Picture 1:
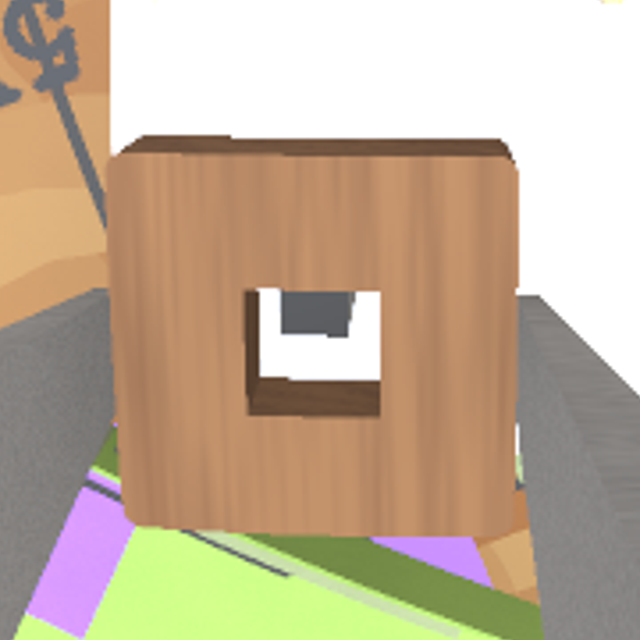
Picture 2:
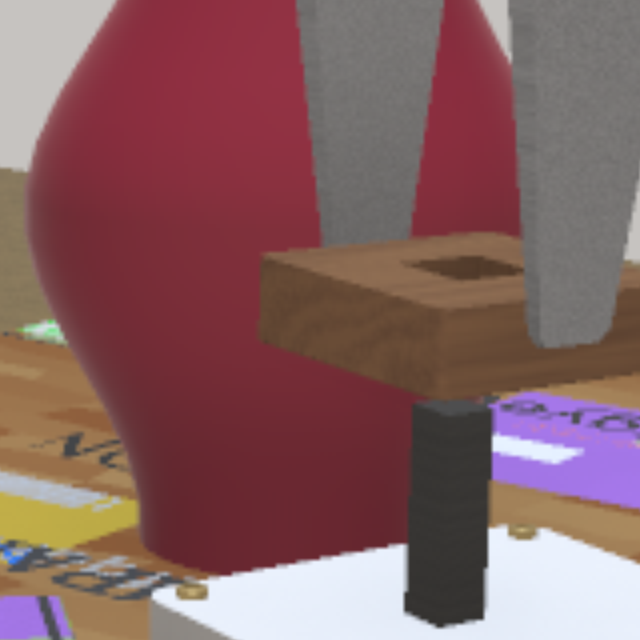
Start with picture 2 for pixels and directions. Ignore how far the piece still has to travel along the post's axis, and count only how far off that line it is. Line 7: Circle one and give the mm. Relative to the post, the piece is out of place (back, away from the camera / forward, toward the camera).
Forward, toward the camera, 0.9 mm
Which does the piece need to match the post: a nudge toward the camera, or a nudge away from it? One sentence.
It needs a nudge away from the camera.
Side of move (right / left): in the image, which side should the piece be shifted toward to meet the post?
Left
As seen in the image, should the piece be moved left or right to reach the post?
Left
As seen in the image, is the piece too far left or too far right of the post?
Too far right
